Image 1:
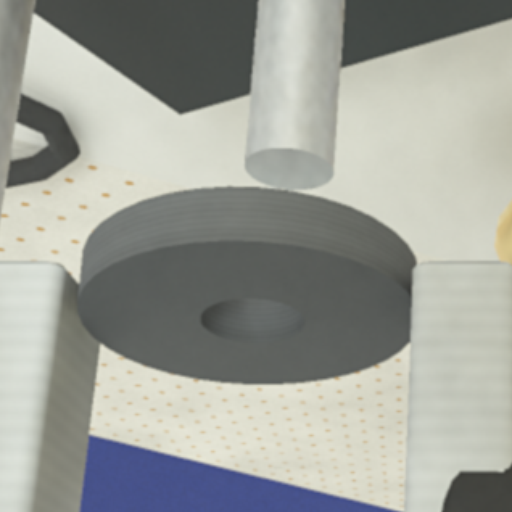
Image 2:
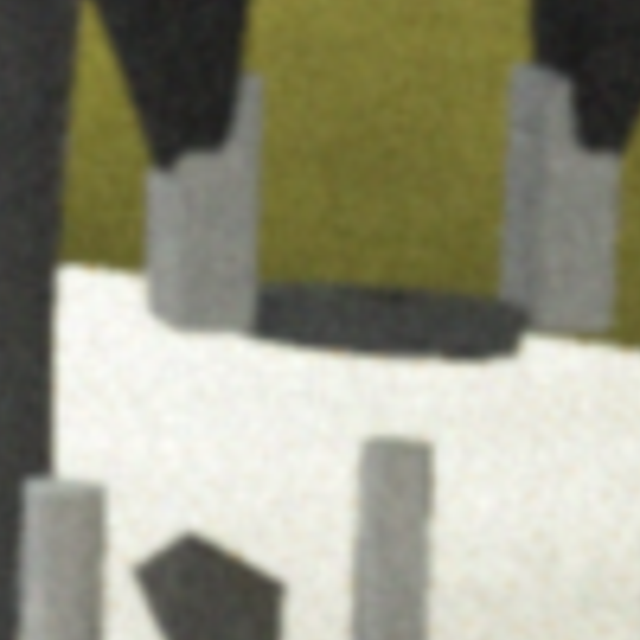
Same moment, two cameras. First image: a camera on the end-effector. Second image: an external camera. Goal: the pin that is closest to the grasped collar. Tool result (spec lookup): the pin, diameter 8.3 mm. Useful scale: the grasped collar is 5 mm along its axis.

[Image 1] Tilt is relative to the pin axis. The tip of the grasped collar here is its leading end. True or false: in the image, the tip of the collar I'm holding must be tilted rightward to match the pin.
True
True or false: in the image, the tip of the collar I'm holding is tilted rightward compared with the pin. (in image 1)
False
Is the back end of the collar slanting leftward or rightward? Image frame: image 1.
It slants rightward.
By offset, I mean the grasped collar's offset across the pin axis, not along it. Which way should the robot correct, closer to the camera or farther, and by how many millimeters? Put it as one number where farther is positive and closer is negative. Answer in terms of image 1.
-0.6 mm
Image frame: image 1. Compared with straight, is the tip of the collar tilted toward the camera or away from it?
The tip is tilted 4° away from the camera.
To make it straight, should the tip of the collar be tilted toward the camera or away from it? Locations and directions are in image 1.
The tip should be tilted 4° toward the camera.
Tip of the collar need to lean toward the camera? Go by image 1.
Yes
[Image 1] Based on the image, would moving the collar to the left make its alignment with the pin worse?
Yes
